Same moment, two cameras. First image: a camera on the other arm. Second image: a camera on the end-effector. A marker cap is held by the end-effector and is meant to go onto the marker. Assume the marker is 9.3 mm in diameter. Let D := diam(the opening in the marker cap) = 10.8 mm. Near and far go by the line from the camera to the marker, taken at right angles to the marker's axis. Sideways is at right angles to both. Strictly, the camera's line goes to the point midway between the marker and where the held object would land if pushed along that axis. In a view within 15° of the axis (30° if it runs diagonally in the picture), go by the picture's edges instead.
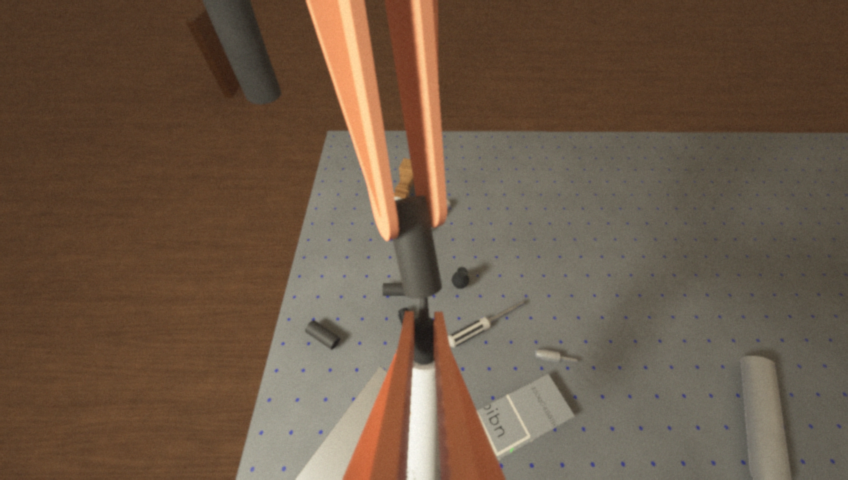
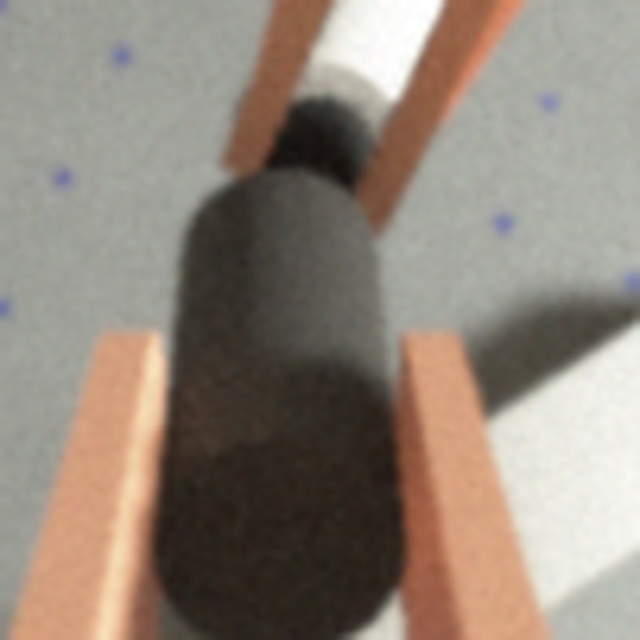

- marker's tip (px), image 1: [424, 296]
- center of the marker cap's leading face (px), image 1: [423, 290]
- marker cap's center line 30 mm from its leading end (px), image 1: [407, 210]
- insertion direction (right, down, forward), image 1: [0.00, 0.96, 0.30]
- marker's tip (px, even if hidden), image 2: [273, 261]
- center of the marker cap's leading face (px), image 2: [278, 258]
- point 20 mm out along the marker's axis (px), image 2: [224, 378]
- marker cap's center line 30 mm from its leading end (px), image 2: [279, 511]
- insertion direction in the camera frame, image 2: [0.16, -0.18, 0.97]
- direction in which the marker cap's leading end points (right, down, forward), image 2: [0.01, -0.29, 0.96]
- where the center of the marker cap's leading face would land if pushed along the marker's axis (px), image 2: [286, 240]
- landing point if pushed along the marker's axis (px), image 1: [423, 299]
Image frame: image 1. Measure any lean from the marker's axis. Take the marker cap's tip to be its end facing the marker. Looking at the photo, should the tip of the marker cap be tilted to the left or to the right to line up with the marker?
To the left.
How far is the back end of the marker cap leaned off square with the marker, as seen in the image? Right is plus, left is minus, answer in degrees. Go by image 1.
-10.6°
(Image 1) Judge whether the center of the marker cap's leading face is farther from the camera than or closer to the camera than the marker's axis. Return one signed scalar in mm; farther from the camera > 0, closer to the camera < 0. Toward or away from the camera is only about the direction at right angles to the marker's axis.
-2
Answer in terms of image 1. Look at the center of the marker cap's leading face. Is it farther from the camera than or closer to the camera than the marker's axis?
closer
